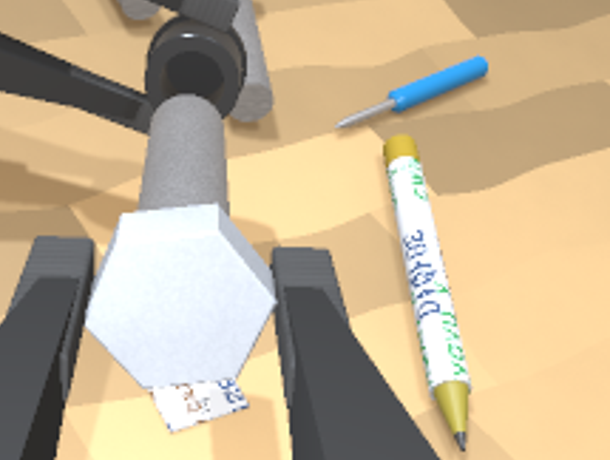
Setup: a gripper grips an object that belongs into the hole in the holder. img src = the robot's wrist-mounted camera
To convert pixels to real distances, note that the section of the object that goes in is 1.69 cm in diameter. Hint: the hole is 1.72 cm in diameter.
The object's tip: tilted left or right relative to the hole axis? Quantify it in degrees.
left, 3°

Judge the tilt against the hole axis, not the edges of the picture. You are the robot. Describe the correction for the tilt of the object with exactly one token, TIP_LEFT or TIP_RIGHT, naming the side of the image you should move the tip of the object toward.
TIP_RIGHT

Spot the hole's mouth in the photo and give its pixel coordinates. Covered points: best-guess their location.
[192, 83]

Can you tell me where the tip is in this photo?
[187, 131]

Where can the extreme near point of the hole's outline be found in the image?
[199, 52]

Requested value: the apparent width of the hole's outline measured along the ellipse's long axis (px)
65 px

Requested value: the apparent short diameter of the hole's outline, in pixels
63 px

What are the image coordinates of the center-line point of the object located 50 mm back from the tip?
[183, 218]

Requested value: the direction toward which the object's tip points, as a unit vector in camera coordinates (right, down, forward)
[-0.05, -0.47, 0.88]

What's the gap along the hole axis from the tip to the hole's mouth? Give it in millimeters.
Hard to tell at this size: probably 31 to 58 mm. A closer look would settle it.

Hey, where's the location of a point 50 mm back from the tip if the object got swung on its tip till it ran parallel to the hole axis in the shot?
[167, 215]

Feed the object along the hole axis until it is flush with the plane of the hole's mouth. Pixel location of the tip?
[198, 83]
